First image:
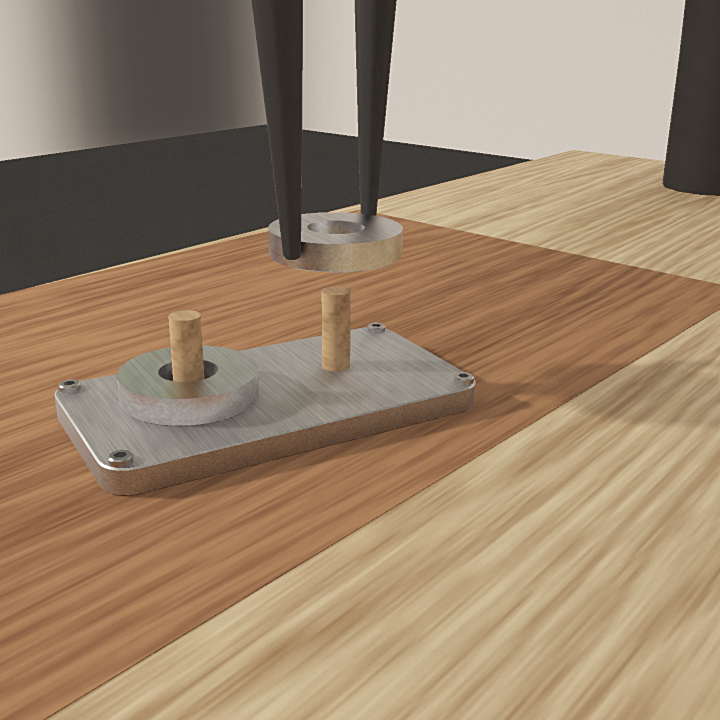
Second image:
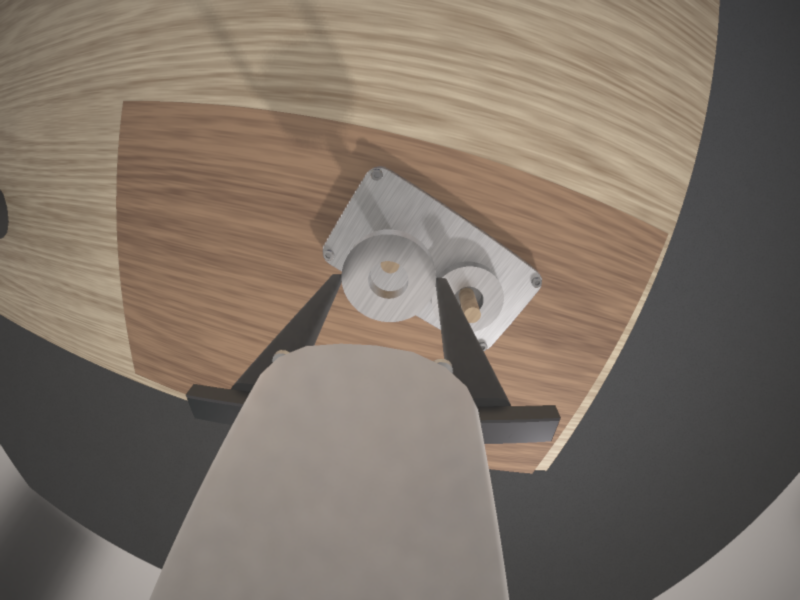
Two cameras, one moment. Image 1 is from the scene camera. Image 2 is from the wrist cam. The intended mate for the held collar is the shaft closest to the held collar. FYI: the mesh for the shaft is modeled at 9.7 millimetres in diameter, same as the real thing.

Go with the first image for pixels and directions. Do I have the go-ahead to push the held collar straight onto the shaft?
Yes. It's lined up and straight, so slide it straight on.
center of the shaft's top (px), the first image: [336, 290]
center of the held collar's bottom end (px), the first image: [335, 253]
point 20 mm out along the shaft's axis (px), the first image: [336, 231]
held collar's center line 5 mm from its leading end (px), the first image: [335, 239]
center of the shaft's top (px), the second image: [390, 264]
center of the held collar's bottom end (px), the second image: [389, 273]
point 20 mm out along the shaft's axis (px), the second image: [386, 279]
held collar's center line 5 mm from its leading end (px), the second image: [388, 277]
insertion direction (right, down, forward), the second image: [0.04, -0.42, 0.90]
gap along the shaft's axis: 12.8 mm
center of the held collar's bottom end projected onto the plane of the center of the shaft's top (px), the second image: [391, 264]
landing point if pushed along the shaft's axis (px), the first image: [335, 291]
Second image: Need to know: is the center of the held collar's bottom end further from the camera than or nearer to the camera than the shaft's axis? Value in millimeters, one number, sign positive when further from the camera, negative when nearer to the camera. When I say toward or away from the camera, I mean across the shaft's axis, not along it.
-0.3
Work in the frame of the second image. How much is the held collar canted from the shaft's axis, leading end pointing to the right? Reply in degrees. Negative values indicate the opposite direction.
+0.2
